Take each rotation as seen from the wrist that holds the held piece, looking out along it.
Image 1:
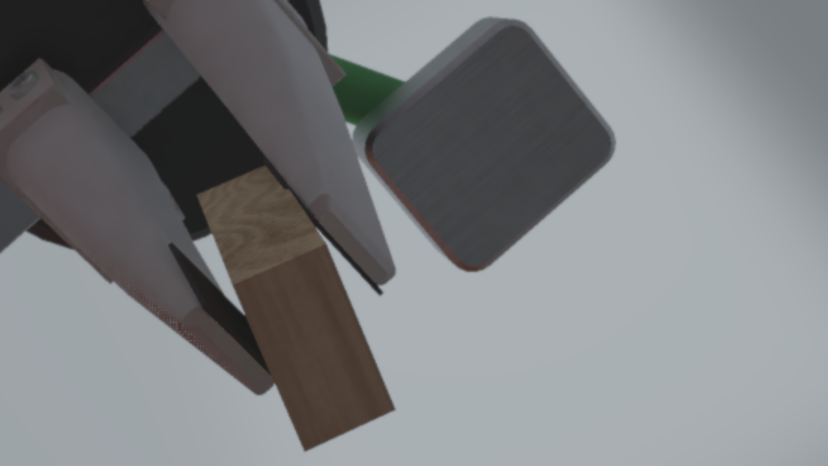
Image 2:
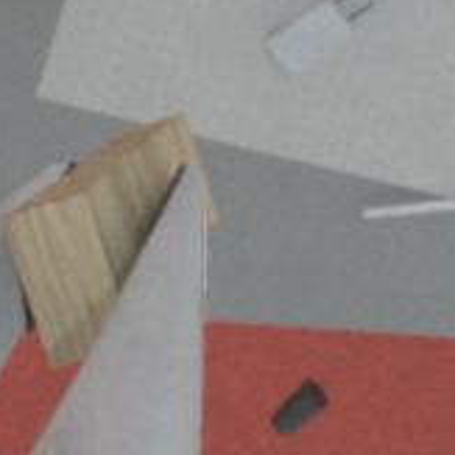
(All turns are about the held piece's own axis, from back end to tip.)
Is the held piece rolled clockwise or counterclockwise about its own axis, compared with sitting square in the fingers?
counterclockwise
